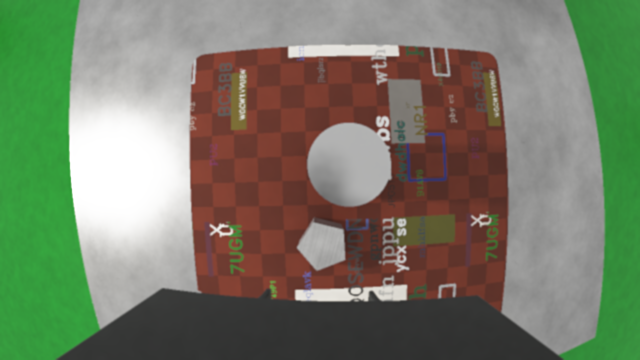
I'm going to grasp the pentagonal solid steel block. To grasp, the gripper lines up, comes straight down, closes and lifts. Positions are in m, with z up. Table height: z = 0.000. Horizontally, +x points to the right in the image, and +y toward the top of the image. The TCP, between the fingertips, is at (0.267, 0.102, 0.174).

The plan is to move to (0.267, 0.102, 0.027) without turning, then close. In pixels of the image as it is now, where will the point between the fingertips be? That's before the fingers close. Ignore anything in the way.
(321, 244)

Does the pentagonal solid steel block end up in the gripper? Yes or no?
Yes
